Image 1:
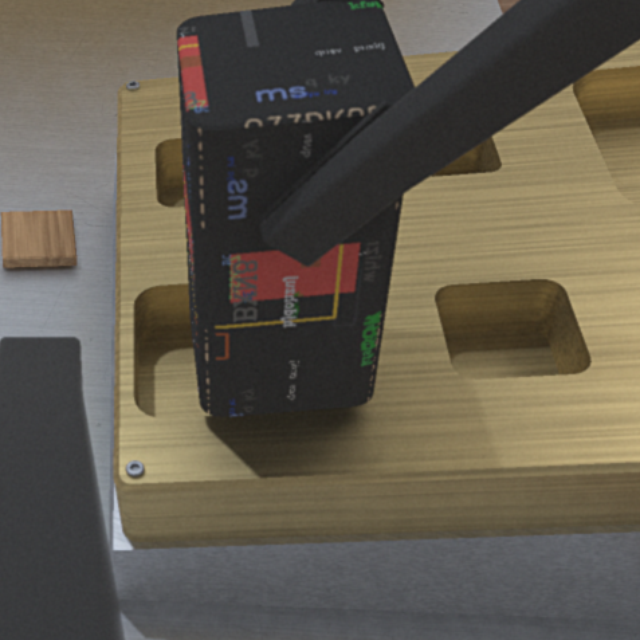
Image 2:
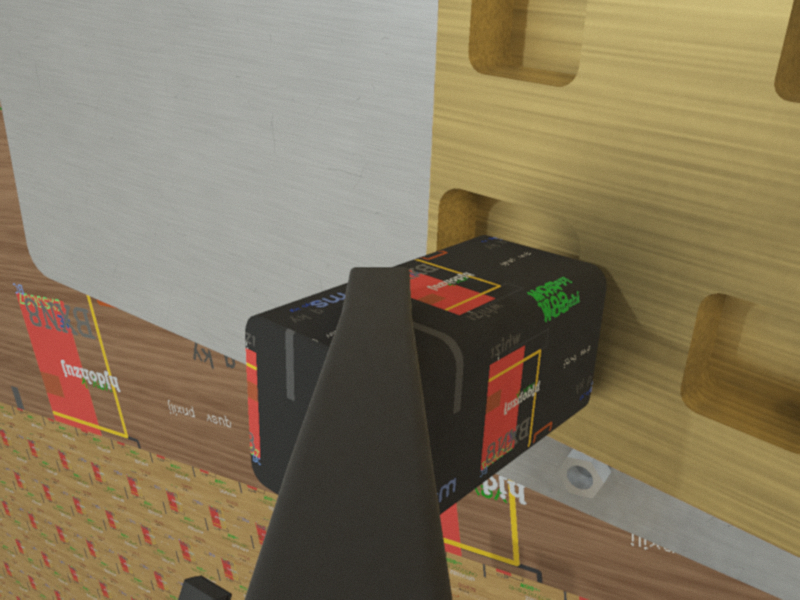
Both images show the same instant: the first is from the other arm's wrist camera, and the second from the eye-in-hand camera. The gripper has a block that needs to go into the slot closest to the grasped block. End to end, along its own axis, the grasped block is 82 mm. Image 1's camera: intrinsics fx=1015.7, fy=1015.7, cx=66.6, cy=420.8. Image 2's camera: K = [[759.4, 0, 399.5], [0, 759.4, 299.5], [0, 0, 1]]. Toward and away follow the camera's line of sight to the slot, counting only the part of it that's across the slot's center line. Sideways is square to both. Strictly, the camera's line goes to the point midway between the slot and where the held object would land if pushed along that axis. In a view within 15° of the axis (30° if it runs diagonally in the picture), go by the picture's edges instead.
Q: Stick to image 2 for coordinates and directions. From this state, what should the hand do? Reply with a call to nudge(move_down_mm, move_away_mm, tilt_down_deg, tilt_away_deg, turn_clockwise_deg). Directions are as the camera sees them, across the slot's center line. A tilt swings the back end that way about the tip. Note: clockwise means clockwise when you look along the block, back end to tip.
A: nudge(-14.0, 5.4, 2, 2, 2)
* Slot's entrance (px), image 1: (222, 344)
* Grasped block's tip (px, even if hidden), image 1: (277, 351)
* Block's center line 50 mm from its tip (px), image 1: (283, 191)
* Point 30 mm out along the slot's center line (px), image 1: (221, 261)
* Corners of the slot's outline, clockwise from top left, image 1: (133, 287), (304, 275), (324, 410), (133, 419)
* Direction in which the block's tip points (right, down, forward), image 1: [0.13, 0.65, 0.75]
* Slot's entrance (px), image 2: (499, 280)
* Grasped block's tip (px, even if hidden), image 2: (530, 320)
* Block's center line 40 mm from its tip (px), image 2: (440, 367)
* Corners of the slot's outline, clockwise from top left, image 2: (439, 182), (584, 223), (561, 381), (432, 325)
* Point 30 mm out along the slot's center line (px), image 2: (433, 314)
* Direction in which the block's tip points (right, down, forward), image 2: [0.66, -0.26, 0.70]
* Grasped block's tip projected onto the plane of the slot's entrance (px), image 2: (537, 316)
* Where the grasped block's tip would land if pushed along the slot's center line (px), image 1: (276, 360)
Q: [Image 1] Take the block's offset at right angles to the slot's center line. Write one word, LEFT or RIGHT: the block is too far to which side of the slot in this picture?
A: RIGHT
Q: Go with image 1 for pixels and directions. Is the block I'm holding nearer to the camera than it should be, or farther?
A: It's nearer than it should be.
